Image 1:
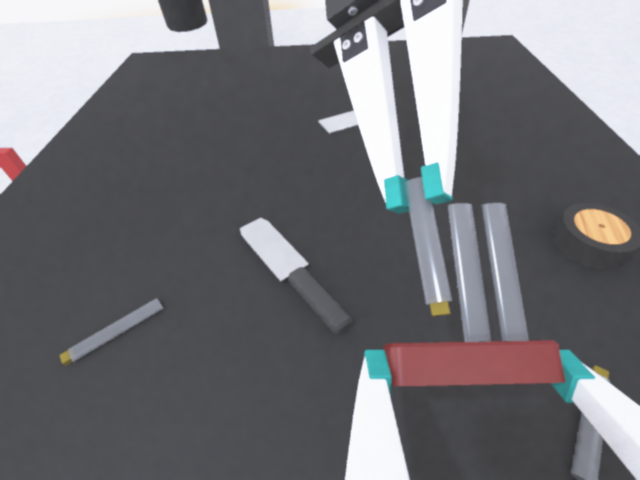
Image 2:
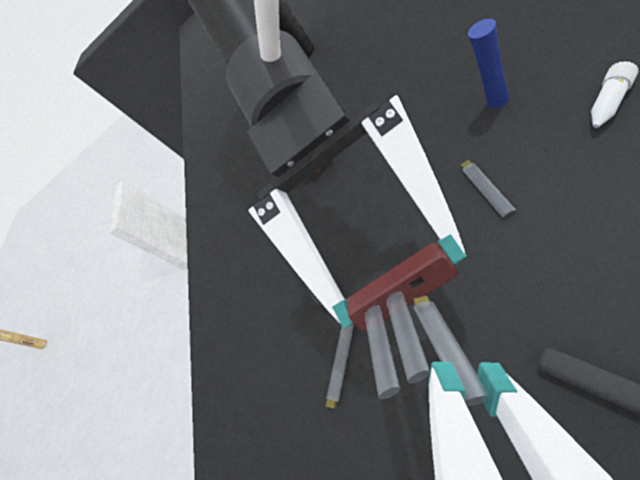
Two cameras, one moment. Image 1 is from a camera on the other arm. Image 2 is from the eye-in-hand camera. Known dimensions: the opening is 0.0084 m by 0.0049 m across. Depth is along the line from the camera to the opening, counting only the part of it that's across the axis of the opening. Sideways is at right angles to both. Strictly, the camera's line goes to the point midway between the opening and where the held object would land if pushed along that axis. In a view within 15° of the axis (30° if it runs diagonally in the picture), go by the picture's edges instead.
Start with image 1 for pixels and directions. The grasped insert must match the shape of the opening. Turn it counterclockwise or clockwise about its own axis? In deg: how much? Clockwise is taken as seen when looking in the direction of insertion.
counterclockwise, 26 degrees
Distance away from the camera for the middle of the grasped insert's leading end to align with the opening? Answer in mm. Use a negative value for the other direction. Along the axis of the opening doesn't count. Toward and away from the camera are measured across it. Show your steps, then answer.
Image 1: tip at (441, 314), opening at (440, 342)
Image 2: tip at (420, 299), opening at (416, 282)
Let g be the gap along the axis, d the offset away from image 1's camera, and s the offset to the right in image 1
s ≈ 1.7 mm
In image 1 it looks 11.6 mm out along the axis: 1.0 g + 0.01 d = 11.6
In image 2 it looks 9.6 mm out along the axis: 0.58 g + 0.81 d - 0.09 s = 9.6
Solving: g = 11.6 mm, d = 3.8 mm
Final answer: -3.8
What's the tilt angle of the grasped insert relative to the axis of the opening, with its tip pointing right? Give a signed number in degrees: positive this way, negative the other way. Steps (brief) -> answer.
Tip at (441, 314)
50 mm back along its center line: (421, 211)
If it were straight, that would be at (429, 208)
The difference has a component of 8.8 px left
At about 2.16 px/mm, that's 8.8 / 2.16 = 4.1 mm
Its tail end leans asin(4.1 / 50) = 5° that way, so its tip points right
Final answer: 5
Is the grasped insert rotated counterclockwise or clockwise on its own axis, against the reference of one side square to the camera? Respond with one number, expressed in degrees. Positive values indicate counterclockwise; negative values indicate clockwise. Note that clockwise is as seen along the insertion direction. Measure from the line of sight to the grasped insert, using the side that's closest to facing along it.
-6
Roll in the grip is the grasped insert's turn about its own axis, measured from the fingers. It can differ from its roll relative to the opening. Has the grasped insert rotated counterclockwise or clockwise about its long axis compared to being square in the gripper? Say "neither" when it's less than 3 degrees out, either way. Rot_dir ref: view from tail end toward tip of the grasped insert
counterclockwise
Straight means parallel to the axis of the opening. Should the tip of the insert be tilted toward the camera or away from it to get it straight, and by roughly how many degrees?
Away from the camera, 3°
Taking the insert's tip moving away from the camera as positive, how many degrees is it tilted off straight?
-3°
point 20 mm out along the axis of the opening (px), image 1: (435, 295)
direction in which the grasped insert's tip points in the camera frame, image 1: [0.08, 0.94, -0.34]
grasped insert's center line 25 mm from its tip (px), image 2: (437, 329)
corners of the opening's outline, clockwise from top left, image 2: (408, 283), (420, 276), (425, 281), (413, 289)
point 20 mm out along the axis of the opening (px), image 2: (425, 302)
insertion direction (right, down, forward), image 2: [0.01, -0.44, 0.90]
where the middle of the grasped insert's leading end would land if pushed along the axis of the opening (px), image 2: (415, 288)
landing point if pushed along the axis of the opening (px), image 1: (444, 342)
